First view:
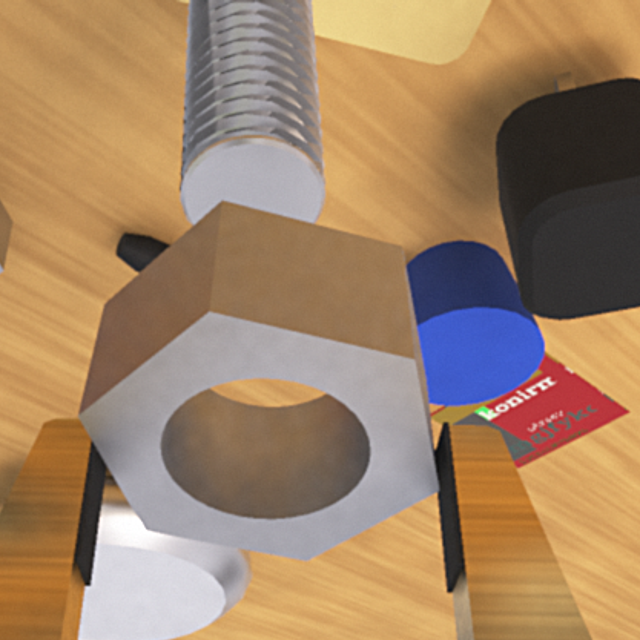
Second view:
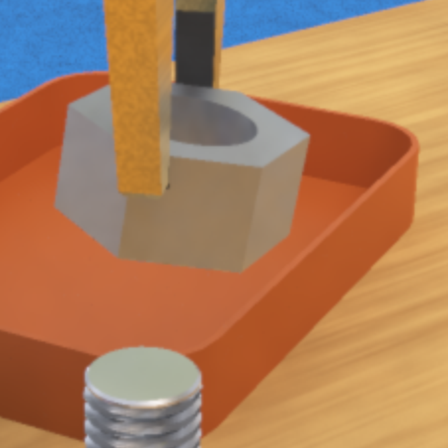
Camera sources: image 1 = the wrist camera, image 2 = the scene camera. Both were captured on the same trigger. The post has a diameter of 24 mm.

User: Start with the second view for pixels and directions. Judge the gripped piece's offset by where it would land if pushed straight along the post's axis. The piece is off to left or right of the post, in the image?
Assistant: Right

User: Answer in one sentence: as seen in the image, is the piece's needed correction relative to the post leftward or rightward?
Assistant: Its needed correction is leftward.

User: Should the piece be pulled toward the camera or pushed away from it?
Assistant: pushed

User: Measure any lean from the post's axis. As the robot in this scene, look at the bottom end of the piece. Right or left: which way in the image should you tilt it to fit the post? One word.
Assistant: right

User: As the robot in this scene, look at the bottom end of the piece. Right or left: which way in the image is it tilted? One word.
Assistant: left
